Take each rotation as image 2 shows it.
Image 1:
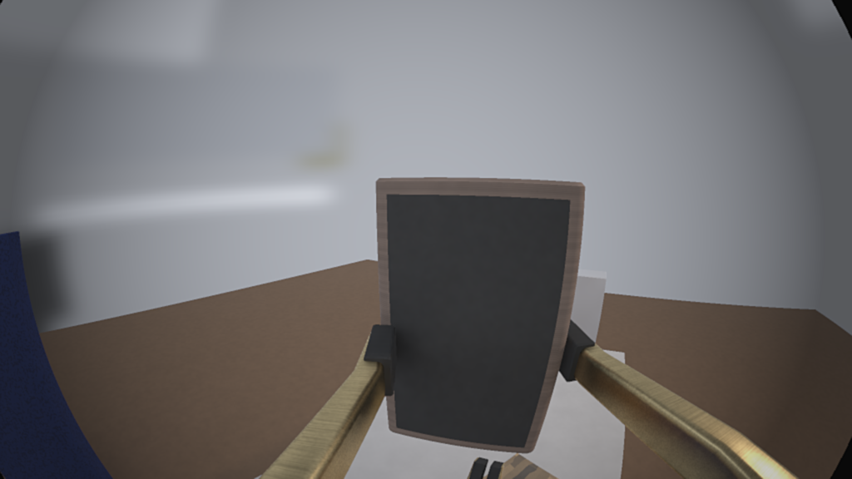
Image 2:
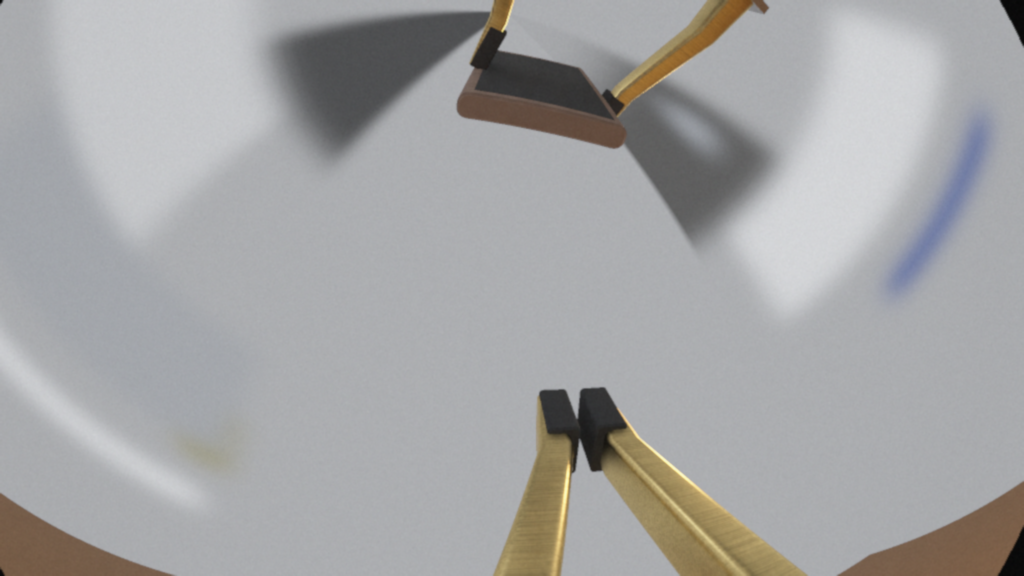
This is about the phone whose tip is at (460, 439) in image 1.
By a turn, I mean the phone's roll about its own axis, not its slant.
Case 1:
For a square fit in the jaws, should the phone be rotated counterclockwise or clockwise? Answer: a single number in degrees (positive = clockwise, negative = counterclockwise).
18
